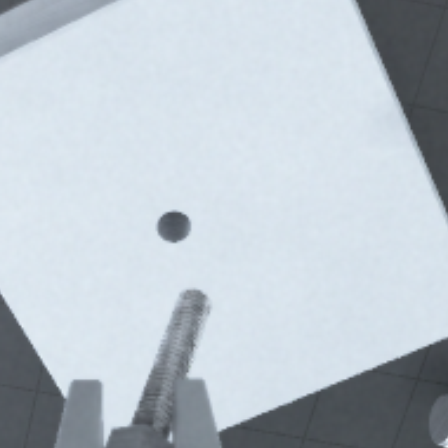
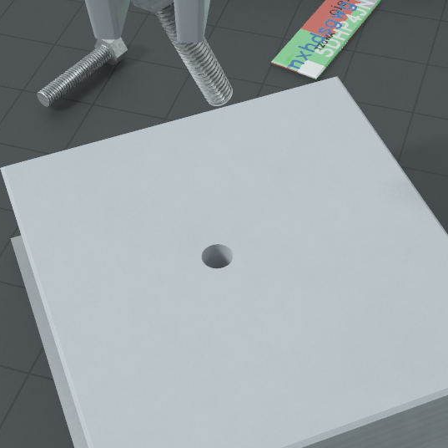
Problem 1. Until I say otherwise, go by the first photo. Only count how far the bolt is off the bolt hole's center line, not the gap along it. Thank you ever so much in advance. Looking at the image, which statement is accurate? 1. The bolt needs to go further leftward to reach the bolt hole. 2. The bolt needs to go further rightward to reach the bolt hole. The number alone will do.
1
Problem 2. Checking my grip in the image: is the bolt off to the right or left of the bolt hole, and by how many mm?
Right, 2.4 mm
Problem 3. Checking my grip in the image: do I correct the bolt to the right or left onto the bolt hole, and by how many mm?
Left, 2.4 mm
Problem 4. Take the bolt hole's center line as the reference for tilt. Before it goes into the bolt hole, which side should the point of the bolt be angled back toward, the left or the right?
It should be angled back toward the left.
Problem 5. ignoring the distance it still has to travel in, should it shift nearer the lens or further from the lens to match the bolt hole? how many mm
further from the lens, 7.8 mm
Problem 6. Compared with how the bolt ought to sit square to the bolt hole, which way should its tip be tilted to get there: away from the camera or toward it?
Away from the camera
